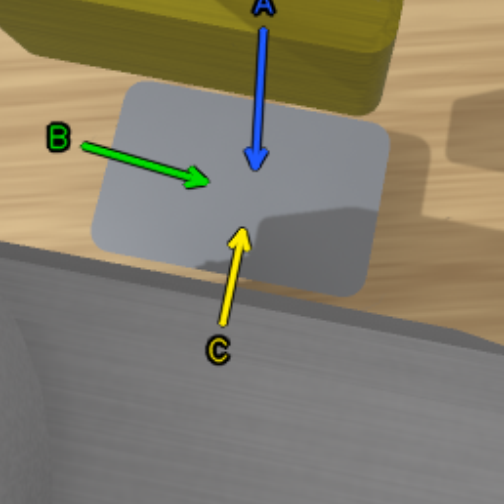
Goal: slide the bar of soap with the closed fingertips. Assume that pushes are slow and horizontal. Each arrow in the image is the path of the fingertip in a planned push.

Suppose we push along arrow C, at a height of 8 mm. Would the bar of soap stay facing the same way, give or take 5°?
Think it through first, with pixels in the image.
The push goes from [222, 323] to [242, 231].
In the image, it goes mostly up.
The center of mass is at [248, 192].
The push's line passes through the center of mass.
Pushing up, through the center of mass, slides it with almost no turn.
Answer: Yes.
